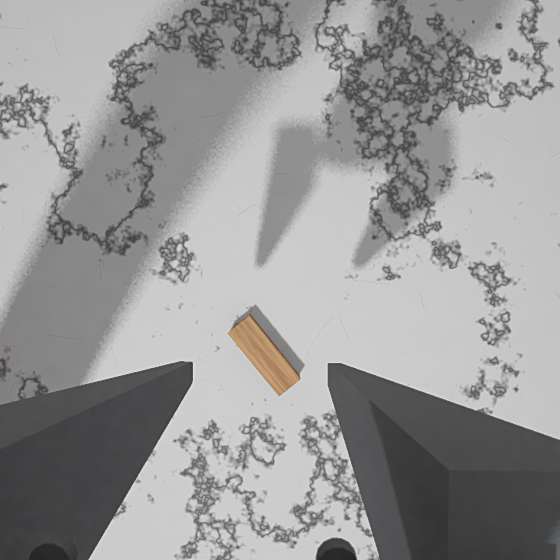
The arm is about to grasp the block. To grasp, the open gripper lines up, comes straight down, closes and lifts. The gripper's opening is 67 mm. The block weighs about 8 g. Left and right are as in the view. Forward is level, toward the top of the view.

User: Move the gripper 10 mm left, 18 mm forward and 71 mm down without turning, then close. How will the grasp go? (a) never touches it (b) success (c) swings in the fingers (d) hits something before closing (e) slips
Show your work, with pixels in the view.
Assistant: Open fingertips: (209, 316) and (298, 317)
Their height above the table: 8 mm
Way in: clear.
The fingers overlap it by 3 mm from their tips.
They meet a corner or a slope.
That's too steep for friction to hold.
Answer: e

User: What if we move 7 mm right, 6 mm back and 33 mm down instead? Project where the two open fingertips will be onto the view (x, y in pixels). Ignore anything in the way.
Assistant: (221, 363) and (329, 364)

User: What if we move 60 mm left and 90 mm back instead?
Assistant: (74, 548) and (207, 550)

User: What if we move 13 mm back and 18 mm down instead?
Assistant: (203, 383) and (321, 384)

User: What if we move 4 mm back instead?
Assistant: (193, 380) and (327, 382)

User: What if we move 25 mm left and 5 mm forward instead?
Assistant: (143, 362) and (277, 364)

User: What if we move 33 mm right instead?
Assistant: (259, 371) and (393, 373)

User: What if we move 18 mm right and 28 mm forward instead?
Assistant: (228, 316) and (362, 317)

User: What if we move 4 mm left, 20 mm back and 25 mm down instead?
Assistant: (199, 390) and (313, 391)
